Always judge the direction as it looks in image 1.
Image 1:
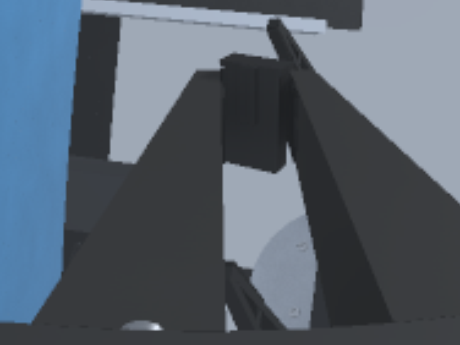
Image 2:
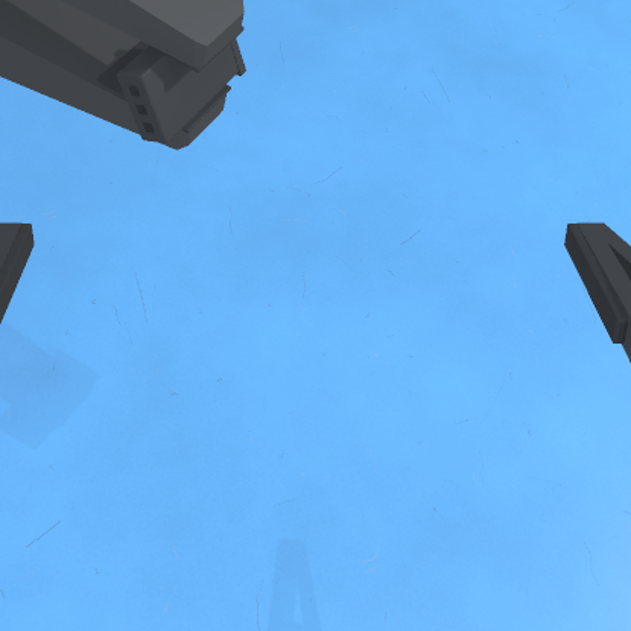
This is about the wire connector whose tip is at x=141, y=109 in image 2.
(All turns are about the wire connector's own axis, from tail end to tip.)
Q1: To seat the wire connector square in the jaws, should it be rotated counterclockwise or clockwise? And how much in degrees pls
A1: Counterclockwise, 30°
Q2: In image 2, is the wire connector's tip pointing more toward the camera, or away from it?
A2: Toward
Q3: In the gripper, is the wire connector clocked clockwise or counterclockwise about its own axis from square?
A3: Clockwise
